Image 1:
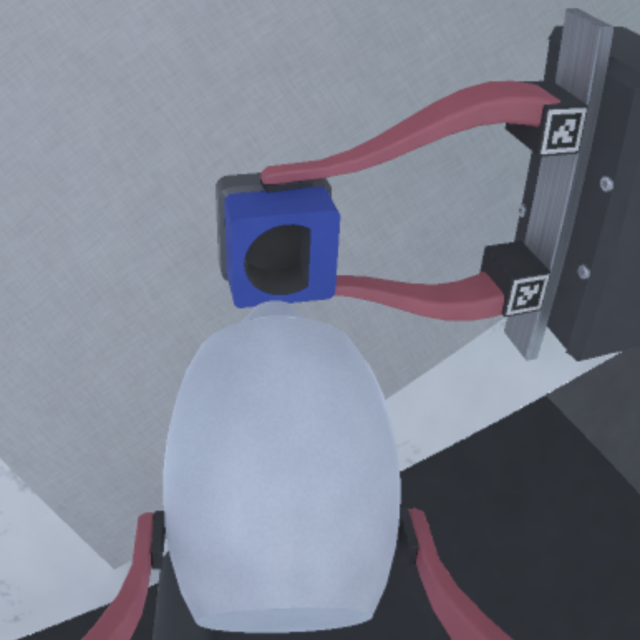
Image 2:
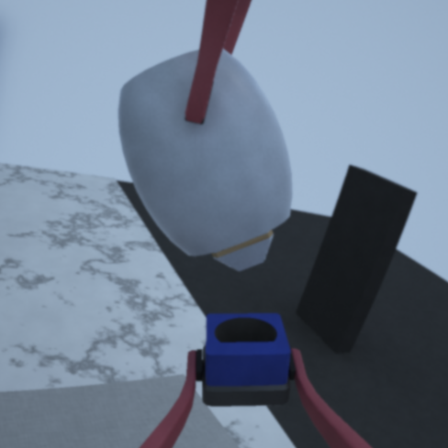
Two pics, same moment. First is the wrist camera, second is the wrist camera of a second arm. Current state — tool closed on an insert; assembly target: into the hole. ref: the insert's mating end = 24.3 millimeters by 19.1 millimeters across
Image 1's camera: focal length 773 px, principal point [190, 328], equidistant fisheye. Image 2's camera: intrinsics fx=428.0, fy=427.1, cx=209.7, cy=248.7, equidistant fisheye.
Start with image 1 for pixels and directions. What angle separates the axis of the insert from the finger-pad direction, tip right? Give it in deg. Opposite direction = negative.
0

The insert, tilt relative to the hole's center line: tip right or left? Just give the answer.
right

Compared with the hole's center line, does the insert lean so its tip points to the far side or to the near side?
near side

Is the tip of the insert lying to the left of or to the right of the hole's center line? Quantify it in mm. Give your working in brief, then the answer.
Tip at [274, 312], hole at [285, 260]
Gap along the axis ≈ 25.3 mm
Pushed straight in, it lands at [257, 258]
Its miss has a component of 26.3 px left
Scale that way ≈ 3.49 px/mm
Offset = 26.3 / 3.49 = 7.5 mm
Answer: left, 7.5 mm

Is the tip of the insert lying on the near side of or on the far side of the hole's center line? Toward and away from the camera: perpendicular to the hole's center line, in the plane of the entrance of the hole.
near side

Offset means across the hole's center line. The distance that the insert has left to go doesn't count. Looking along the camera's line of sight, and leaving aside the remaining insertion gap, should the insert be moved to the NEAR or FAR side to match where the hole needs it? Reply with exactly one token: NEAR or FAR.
FAR
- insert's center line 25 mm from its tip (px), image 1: [278, 400]
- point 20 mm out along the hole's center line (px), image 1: [300, 302]
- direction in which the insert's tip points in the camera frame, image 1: [0.01, -0.87, 0.49]
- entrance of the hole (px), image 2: [245, 332]
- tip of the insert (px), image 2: [250, 264]
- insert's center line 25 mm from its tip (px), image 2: [226, 204]
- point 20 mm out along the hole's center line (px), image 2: [247, 286]
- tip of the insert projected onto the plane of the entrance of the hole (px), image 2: [248, 321]

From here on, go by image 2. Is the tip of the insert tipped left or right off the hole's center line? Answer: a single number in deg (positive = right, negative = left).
+23
